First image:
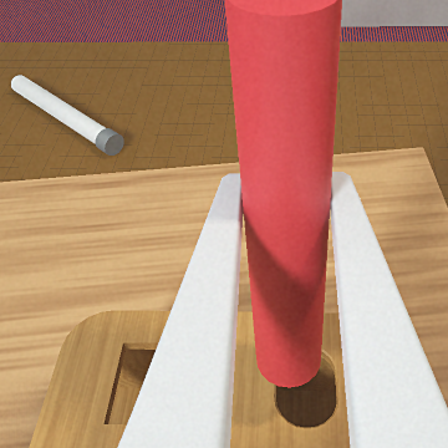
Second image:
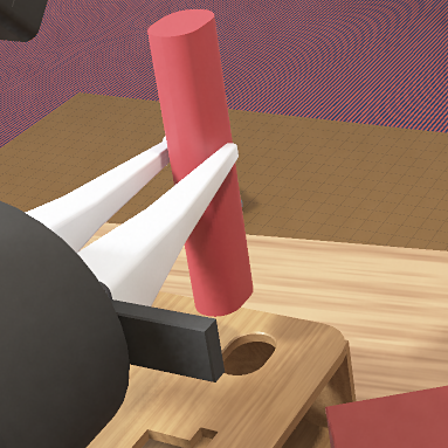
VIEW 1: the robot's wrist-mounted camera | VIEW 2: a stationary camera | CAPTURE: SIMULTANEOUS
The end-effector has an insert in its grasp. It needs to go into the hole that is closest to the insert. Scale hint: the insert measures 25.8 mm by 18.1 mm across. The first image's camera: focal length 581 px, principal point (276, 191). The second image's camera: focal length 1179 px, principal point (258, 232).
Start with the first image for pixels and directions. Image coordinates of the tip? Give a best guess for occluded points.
(288, 344)
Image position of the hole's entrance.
(306, 384)
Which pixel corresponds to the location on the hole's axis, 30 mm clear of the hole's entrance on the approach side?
(307, 334)
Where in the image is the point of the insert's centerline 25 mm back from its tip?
(287, 292)
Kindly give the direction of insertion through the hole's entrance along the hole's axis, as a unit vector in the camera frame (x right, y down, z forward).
[0.03, 0.70, 0.72]
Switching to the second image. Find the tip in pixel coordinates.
(224, 297)
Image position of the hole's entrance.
(246, 353)
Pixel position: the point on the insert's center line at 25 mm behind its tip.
(215, 239)
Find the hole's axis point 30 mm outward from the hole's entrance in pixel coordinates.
(234, 287)
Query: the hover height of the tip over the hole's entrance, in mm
25 mm
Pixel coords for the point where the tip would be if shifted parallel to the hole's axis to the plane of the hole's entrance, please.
(234, 350)
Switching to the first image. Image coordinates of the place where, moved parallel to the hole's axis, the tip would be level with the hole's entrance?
(289, 384)
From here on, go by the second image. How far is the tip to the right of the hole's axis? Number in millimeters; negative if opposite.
-4
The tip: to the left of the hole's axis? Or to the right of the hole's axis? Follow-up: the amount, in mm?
Left, 4 mm
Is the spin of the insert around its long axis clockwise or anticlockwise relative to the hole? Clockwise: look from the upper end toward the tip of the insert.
Anticlockwise
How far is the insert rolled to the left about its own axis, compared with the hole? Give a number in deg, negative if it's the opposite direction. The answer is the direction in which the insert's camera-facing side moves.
-2
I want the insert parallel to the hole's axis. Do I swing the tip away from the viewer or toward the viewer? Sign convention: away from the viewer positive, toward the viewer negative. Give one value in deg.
1
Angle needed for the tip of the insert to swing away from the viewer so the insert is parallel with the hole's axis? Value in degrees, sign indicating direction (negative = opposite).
1
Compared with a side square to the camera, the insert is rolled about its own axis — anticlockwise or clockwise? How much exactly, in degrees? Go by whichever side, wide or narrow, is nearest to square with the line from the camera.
Clockwise, 33°
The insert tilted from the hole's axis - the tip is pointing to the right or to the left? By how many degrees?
Left, 1°
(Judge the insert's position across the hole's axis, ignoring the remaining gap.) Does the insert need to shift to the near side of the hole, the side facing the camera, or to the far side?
near
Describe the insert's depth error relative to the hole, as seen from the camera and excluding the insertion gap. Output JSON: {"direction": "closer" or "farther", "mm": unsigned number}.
{"direction": "farther", "mm": 3}
